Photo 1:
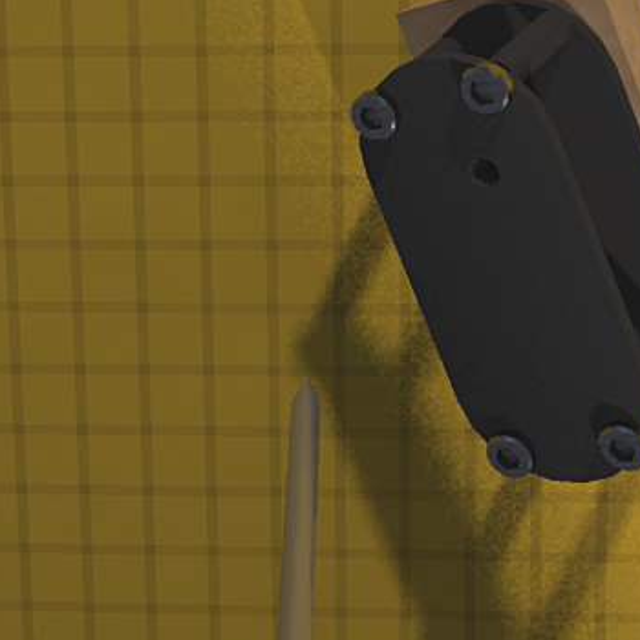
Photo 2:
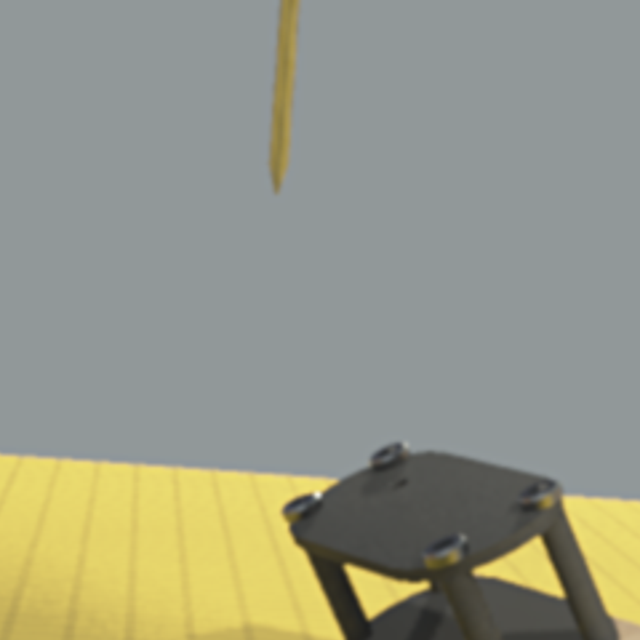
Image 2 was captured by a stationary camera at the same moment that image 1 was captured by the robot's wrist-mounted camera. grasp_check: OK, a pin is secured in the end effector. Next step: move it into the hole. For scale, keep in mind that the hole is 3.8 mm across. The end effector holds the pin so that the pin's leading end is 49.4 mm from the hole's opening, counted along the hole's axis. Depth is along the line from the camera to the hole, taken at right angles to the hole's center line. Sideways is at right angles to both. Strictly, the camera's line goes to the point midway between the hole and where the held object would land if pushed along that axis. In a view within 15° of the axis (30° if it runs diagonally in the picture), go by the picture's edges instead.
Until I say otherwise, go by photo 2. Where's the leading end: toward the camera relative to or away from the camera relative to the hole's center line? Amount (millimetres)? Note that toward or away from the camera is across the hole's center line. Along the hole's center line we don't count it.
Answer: 1.8 mm toward
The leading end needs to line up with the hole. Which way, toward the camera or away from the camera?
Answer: Away
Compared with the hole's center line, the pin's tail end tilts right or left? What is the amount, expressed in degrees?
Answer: 27 degrees right
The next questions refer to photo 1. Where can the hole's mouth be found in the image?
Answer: [484, 172]
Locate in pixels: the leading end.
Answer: [307, 379]
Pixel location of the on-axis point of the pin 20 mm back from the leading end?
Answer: [300, 505]
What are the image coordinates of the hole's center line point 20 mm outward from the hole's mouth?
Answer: [417, 240]
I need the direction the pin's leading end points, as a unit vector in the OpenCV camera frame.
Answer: [0.08, -0.39, 0.92]
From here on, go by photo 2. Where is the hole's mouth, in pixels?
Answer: [395, 485]
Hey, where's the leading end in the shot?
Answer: [276, 194]
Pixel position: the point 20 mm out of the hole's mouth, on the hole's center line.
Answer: [345, 370]
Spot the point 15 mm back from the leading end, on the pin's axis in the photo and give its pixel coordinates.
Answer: [283, 94]
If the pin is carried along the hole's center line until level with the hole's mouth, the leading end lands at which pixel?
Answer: [403, 486]
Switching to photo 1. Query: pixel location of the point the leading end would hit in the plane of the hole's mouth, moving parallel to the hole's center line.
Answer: [492, 186]
